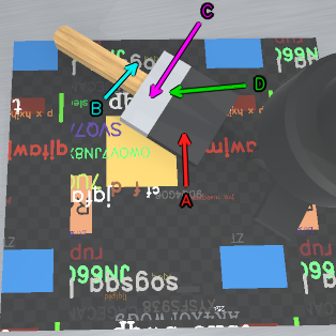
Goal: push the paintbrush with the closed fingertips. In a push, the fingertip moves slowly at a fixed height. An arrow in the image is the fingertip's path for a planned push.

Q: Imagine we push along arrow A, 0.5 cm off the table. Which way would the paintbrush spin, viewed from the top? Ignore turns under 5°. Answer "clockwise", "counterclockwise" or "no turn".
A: counterclockwise
